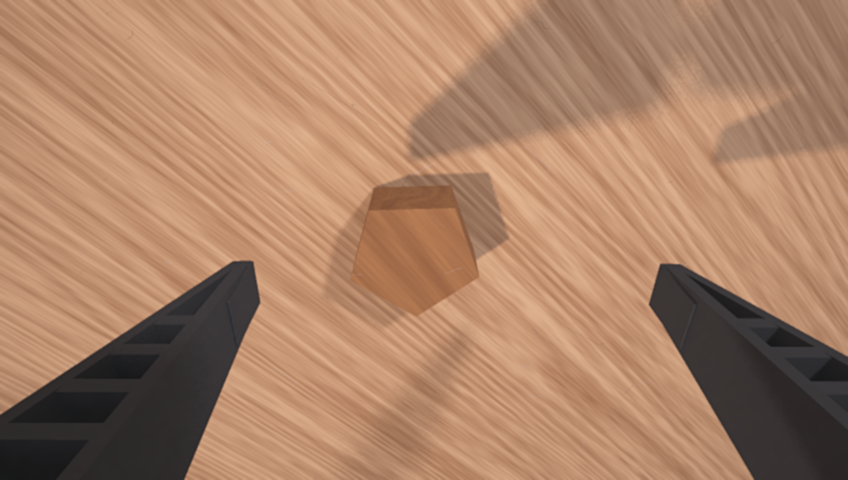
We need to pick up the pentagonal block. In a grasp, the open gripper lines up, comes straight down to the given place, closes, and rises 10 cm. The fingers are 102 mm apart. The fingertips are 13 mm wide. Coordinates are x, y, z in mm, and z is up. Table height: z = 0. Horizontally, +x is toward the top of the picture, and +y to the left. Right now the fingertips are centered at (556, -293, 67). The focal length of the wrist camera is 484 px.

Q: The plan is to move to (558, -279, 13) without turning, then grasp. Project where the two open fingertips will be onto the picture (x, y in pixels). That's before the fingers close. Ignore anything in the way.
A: (263, 194) and (553, 196)

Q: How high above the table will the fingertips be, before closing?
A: 13 mm

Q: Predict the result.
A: It's held firmly, and lifts cleanly.

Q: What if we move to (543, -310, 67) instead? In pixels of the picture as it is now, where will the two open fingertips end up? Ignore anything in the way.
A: (329, 322) and (706, 324)

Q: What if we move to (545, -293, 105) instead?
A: (209, 433) and (722, 435)

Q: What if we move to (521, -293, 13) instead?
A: (313, 281) and (574, 282)
